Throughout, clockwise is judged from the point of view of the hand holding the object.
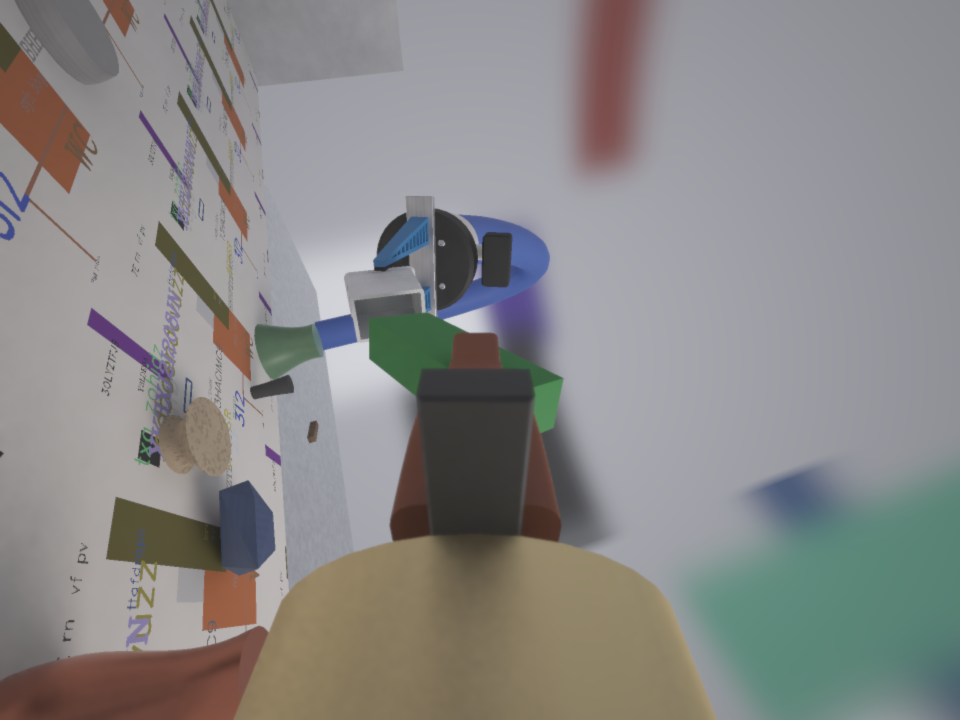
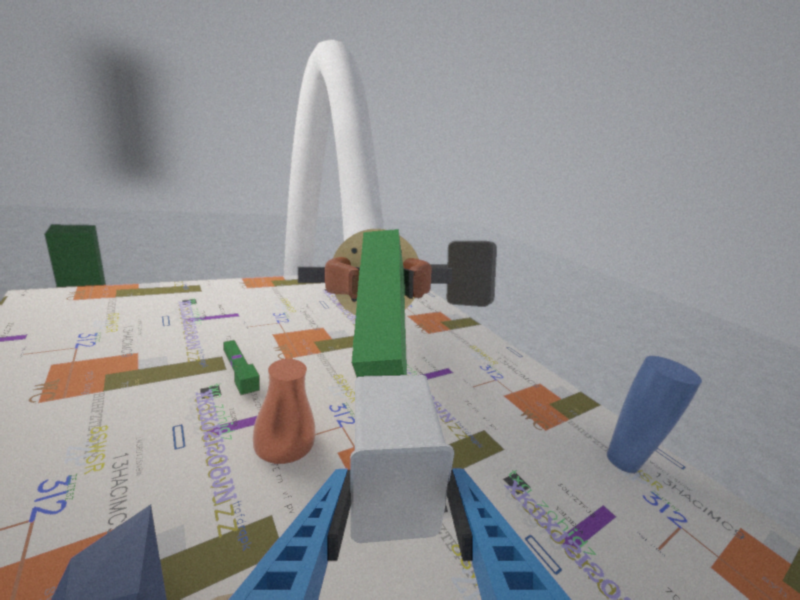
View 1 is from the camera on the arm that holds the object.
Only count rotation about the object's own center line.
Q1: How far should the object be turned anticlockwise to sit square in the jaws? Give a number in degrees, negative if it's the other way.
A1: 11

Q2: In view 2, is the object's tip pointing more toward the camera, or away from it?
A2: toward

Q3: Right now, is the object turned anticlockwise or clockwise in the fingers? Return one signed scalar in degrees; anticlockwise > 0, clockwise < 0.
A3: -11
